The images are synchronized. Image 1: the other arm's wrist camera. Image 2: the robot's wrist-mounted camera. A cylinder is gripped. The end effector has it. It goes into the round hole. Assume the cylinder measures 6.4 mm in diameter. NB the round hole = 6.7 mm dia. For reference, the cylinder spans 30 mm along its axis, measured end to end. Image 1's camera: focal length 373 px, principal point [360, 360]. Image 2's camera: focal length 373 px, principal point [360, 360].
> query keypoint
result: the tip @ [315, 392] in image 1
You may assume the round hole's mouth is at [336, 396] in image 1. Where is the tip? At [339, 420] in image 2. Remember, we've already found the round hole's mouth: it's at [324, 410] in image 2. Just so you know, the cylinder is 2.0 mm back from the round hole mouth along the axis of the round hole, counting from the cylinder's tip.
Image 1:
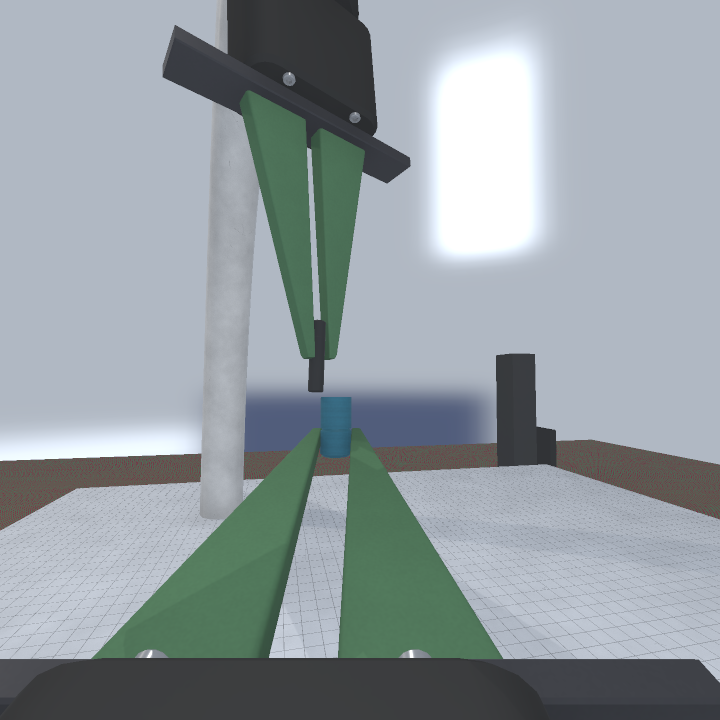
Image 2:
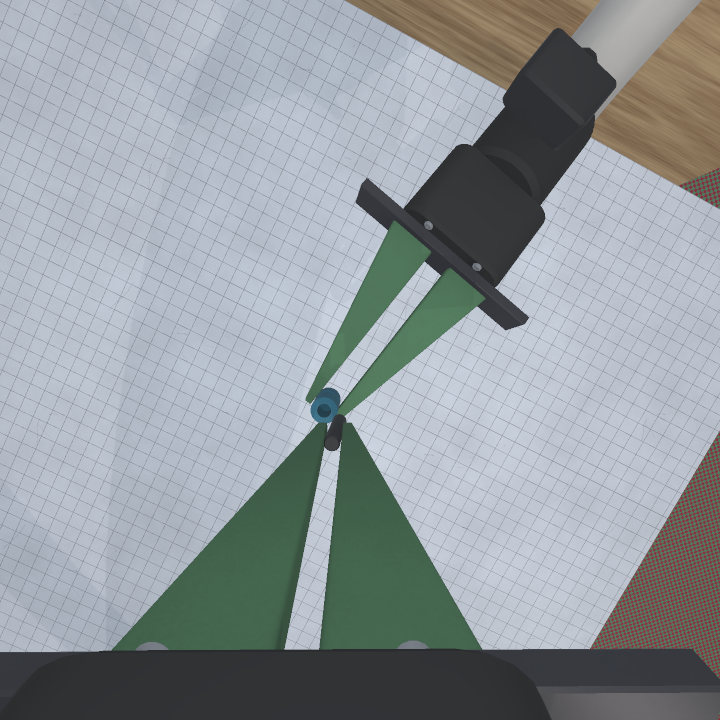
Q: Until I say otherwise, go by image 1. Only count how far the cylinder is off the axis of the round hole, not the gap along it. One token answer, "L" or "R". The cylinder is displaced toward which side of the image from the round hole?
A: L

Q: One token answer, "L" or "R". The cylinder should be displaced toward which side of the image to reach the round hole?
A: R

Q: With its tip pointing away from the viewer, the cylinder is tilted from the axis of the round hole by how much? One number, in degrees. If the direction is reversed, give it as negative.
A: -2

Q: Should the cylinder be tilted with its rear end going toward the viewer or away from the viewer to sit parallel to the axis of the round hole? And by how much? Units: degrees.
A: toward, 2°

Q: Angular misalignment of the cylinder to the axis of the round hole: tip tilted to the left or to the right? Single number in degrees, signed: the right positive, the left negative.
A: -1

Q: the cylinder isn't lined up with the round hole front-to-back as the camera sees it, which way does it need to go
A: back, away from the camera

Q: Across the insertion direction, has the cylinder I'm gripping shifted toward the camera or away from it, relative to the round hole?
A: It has shifted toward the camera.
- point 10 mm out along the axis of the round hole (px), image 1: [336, 372]
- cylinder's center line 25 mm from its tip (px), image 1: [317, 332]
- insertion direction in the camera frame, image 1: [0.00, 1.00, -0.10]
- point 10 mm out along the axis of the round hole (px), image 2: [321, 416]
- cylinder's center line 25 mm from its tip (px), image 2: [333, 439]
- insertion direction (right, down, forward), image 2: [0.01, -0.13, 0.99]
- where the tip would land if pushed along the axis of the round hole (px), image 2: [339, 419]
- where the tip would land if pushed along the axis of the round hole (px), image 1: [315, 396]

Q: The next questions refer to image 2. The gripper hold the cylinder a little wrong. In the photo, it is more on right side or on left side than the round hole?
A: Right side

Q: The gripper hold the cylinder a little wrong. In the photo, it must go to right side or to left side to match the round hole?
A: Left side
